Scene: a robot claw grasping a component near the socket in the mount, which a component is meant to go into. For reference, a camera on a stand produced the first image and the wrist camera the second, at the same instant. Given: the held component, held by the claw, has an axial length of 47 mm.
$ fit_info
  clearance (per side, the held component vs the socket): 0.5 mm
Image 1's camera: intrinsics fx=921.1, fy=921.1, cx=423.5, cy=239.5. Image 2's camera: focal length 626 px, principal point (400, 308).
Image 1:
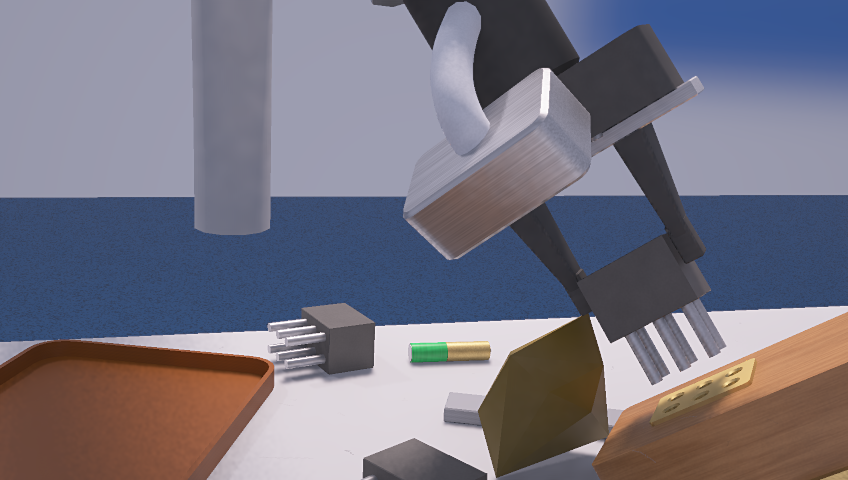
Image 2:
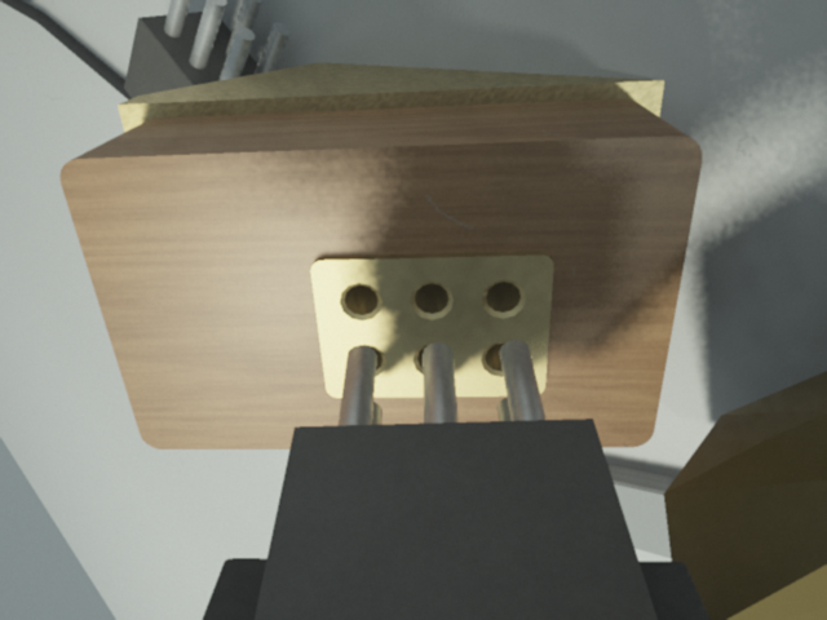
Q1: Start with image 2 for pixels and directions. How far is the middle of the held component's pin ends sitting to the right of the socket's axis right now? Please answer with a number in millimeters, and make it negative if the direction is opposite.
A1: 1
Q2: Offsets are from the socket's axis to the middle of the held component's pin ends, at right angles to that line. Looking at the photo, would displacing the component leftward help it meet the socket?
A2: Yes
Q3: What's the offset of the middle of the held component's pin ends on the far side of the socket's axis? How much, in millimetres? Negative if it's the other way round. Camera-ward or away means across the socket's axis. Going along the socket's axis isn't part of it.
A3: 4
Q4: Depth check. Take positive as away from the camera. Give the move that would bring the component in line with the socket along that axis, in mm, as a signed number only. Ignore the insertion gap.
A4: -4
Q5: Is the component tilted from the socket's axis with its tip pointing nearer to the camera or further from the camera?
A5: Nearer
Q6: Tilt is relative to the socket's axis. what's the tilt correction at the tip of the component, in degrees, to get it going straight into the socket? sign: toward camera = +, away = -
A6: -7°
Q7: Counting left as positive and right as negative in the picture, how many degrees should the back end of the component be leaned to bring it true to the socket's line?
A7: 2°
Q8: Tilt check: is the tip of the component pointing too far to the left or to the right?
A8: left
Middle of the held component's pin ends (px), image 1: (689, 365)
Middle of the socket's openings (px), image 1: (702, 390)
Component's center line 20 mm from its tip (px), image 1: (662, 318)
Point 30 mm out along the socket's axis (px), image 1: (661, 319)
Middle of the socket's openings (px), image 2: (432, 331)
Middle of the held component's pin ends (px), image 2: (438, 382)
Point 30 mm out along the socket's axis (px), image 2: (431, 448)
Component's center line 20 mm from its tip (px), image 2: (443, 481)
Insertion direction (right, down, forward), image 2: [0.05, -0.47, 0.88]
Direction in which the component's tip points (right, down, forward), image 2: [0.02, -0.58, 0.81]
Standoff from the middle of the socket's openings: 9 mm
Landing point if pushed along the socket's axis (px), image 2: (438, 352)
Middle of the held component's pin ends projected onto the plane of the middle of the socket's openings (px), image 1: (701, 387)
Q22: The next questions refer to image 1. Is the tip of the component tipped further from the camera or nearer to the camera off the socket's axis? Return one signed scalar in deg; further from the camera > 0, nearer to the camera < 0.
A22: -8
